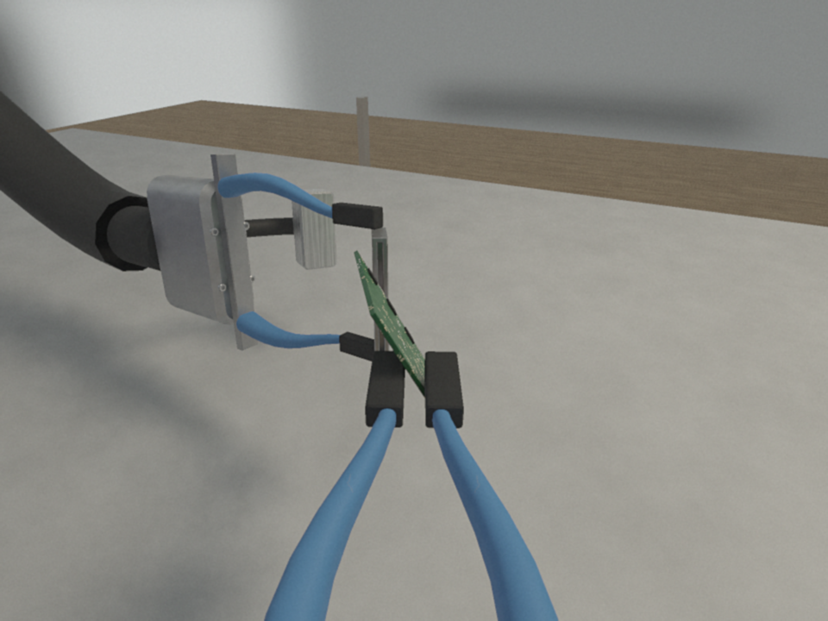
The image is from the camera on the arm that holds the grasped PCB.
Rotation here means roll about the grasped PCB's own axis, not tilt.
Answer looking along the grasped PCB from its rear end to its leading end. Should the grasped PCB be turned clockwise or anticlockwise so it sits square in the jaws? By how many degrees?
clockwise, 29.3°
